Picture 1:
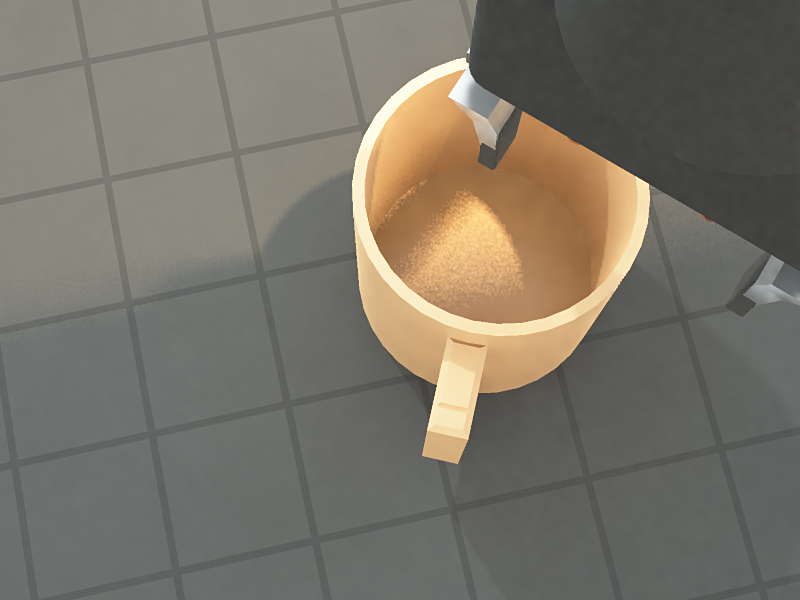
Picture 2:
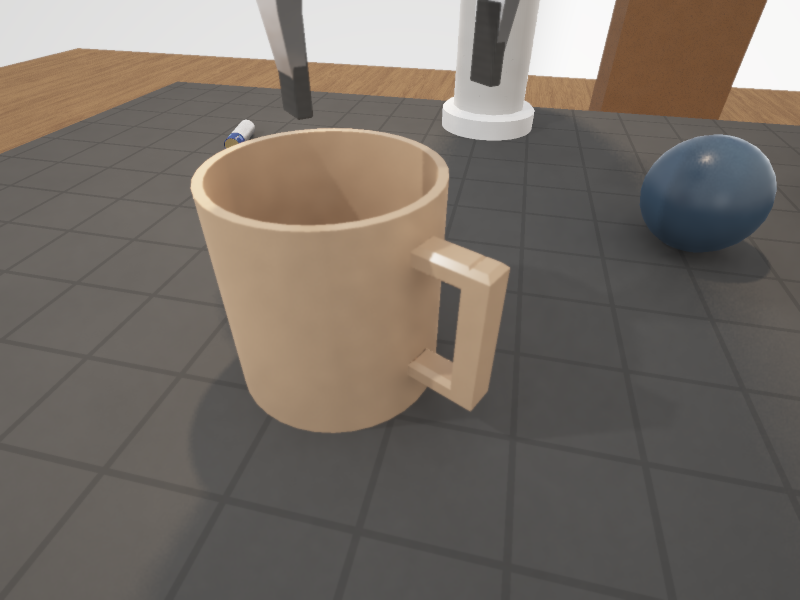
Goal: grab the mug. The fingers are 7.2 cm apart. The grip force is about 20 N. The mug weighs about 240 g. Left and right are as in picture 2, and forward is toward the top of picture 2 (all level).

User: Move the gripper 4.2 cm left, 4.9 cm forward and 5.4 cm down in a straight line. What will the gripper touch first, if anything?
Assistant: The mug
